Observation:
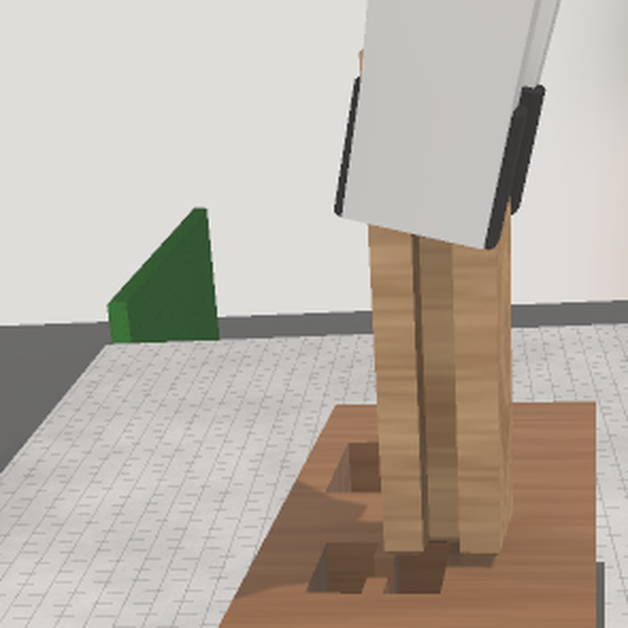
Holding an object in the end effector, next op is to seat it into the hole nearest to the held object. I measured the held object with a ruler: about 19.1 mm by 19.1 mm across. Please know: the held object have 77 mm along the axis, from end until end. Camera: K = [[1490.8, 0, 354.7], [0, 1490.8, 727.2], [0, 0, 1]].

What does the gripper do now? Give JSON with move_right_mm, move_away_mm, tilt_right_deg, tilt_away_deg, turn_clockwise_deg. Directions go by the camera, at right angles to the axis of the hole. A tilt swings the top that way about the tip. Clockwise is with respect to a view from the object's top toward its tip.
{"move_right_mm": -11.8, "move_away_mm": -8.6, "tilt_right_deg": 0, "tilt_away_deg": 0, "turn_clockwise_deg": -4}
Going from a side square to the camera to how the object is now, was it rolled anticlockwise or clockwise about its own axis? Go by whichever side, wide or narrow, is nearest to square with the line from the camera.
Clockwise
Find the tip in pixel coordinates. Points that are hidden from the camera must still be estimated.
[450, 536]
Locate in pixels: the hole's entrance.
[380, 567]
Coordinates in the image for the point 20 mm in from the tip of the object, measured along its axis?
[446, 422]
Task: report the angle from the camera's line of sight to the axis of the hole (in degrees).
67.8 deg
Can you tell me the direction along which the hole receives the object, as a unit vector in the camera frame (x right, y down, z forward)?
[0.05, 0.88, 0.47]
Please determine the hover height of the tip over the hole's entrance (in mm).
2 mm
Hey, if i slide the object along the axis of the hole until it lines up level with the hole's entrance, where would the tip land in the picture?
[450, 545]
